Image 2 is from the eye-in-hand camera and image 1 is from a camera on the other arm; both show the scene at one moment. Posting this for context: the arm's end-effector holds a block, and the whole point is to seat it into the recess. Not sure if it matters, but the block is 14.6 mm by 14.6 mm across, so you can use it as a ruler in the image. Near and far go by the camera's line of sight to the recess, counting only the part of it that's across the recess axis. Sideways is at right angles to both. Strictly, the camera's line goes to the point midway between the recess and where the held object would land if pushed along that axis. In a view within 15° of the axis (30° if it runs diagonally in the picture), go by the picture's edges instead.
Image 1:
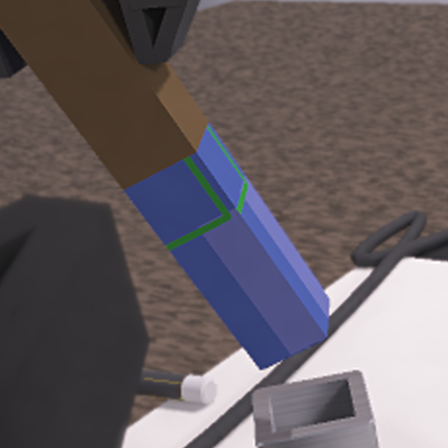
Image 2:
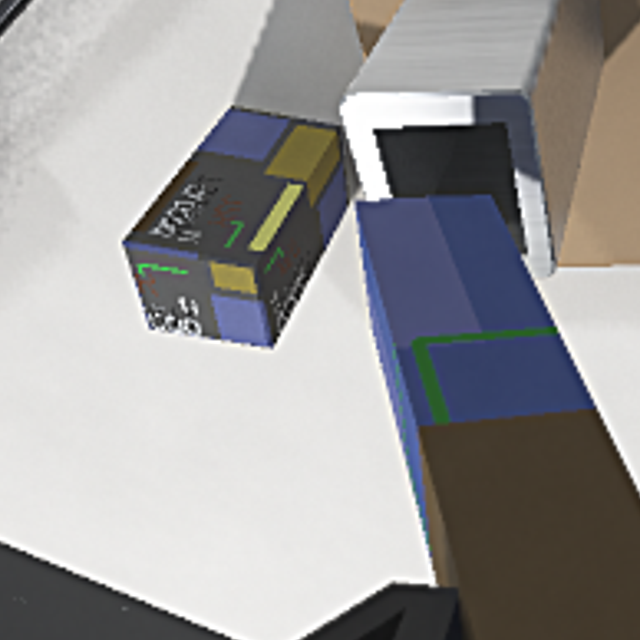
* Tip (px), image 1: (297, 336)
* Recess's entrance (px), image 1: (311, 404)
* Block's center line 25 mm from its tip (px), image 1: (224, 235)
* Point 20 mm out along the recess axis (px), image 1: (293, 315)
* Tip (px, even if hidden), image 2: (428, 261)
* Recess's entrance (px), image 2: (453, 194)
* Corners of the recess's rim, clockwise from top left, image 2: (370, 127), (506, 122), (528, 255), (407, 258)
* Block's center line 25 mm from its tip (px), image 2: (470, 378)
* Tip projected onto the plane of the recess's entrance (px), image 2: (453, 196)
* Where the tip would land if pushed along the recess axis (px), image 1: (311, 404)

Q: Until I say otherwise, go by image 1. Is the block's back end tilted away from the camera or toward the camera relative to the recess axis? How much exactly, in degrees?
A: 1 deg toward

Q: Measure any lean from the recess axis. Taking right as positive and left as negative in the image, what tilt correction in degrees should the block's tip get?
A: -22°

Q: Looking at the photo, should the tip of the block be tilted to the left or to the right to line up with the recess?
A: To the left.

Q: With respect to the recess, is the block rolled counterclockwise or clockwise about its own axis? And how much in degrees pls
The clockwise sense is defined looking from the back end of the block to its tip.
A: 9 deg clockwise

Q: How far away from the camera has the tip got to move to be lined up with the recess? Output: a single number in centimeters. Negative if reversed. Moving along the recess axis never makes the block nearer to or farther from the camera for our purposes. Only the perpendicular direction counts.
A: -0.02
